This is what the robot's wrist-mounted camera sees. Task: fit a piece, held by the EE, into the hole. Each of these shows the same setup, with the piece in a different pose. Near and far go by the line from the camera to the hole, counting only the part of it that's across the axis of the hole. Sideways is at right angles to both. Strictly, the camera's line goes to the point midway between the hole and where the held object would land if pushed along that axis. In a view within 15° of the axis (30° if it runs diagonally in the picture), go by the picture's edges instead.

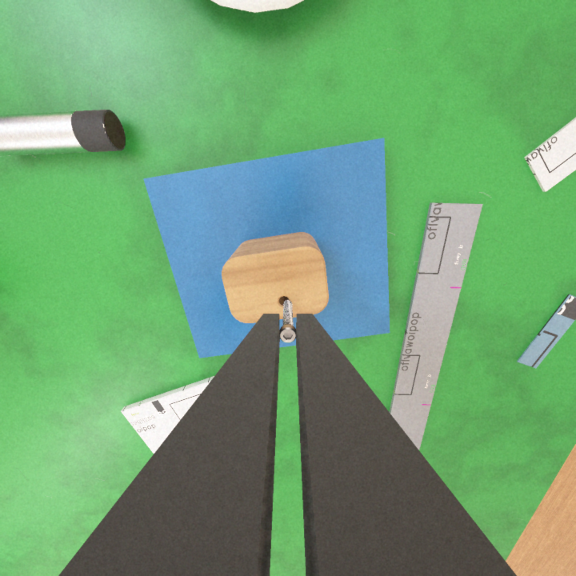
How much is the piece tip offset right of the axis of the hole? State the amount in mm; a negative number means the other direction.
1.7
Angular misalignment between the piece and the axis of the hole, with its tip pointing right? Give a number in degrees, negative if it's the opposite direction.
0
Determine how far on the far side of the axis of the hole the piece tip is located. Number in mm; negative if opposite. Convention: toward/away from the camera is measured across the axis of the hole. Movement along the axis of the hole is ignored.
0.6
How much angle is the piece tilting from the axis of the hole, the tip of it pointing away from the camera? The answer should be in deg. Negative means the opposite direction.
0

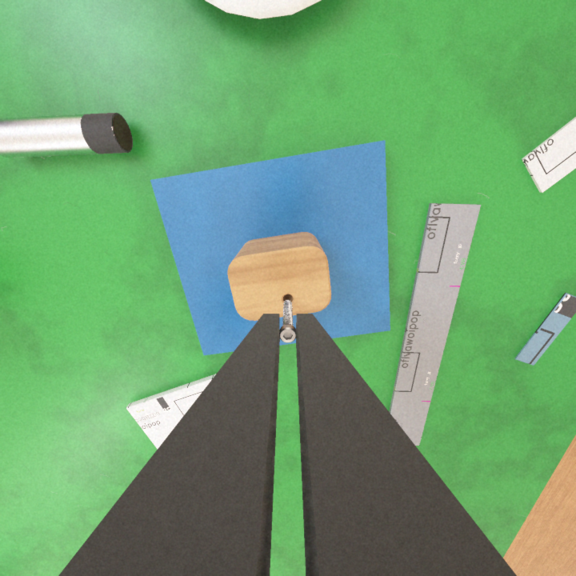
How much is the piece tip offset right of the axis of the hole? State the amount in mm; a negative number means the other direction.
-0.1
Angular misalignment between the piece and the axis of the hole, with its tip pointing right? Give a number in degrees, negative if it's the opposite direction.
0
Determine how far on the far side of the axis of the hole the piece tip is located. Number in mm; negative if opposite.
0.1
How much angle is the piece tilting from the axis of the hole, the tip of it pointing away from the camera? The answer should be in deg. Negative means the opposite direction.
0

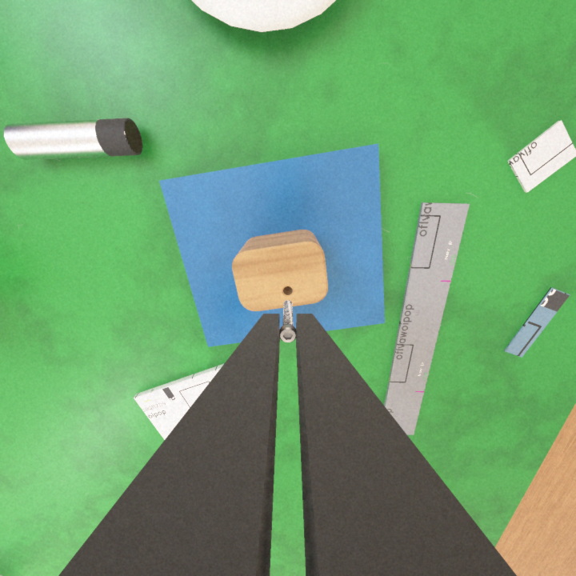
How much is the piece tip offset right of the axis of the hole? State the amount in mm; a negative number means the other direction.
0.0
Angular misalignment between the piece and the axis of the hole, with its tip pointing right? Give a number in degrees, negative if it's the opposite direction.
0
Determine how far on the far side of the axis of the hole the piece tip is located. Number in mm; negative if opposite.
0.0
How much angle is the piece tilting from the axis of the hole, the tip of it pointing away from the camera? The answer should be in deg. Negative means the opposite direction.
0

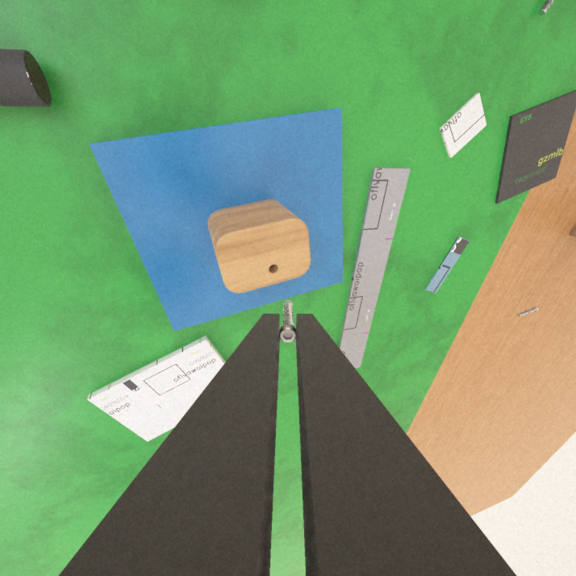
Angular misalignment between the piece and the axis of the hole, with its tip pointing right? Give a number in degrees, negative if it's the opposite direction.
12
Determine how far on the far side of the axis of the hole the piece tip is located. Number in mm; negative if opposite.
6.0
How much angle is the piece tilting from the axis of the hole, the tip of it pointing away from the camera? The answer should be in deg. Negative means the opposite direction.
18

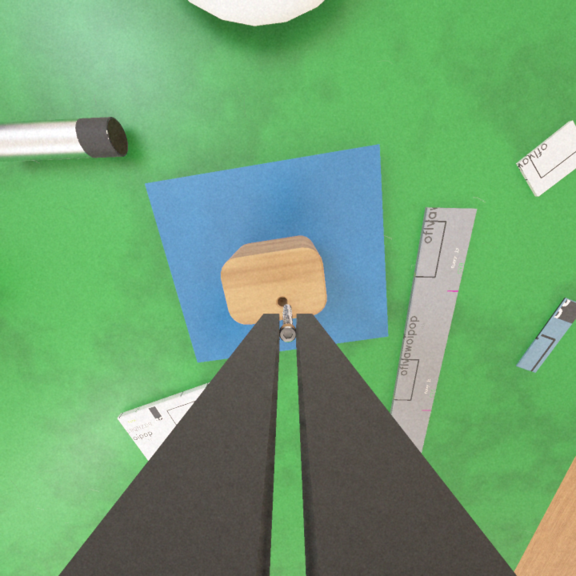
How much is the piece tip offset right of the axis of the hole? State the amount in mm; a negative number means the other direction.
2.2
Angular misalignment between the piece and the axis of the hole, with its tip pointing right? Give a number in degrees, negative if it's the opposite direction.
0
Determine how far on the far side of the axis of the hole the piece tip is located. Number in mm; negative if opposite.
2.0
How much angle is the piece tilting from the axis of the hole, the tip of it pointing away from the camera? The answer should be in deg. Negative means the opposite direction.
3

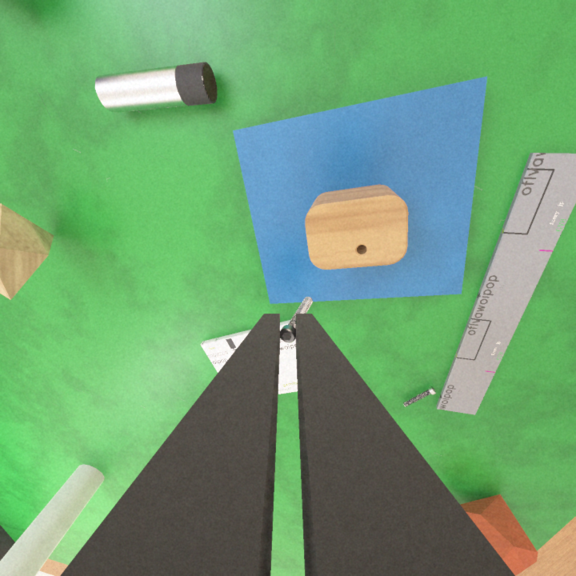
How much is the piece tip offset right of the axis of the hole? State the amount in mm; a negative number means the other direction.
-22.3
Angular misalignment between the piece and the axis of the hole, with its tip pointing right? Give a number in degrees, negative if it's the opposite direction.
9
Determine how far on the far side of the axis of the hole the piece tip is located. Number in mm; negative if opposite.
16.7
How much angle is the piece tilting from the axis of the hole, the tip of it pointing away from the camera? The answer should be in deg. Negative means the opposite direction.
1

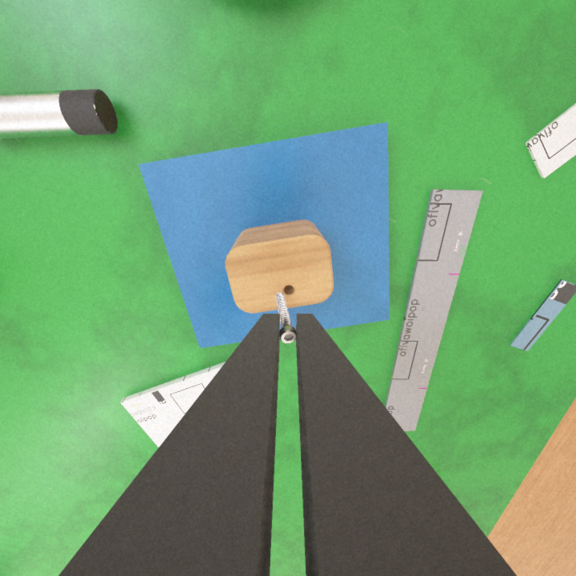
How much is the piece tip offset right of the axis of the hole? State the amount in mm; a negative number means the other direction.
-4.2
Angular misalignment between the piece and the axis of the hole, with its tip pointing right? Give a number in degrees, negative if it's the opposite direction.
-5
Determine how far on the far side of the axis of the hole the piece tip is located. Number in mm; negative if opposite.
1.3
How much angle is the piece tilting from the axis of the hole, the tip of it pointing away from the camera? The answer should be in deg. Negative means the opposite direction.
-8

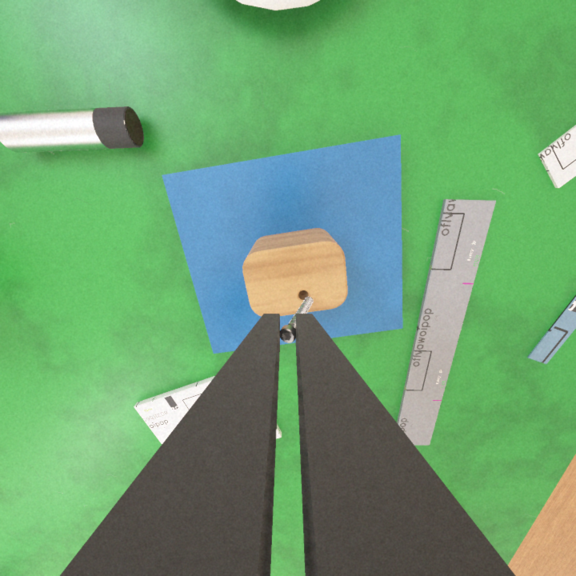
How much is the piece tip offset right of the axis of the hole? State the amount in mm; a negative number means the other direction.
2.2
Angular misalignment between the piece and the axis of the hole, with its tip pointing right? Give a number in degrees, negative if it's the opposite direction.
21
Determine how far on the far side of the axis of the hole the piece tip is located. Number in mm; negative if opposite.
0.5
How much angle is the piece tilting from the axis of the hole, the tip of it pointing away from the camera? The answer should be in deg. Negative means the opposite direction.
-3
